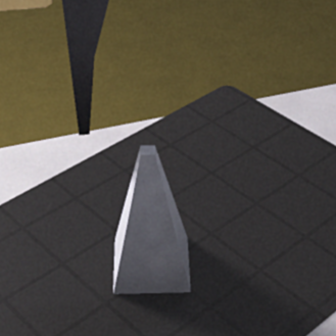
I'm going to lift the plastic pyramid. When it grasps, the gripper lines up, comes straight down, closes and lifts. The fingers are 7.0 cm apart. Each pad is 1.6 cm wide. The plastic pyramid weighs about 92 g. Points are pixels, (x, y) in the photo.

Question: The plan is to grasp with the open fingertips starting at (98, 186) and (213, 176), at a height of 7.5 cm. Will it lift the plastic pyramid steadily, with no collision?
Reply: Yes
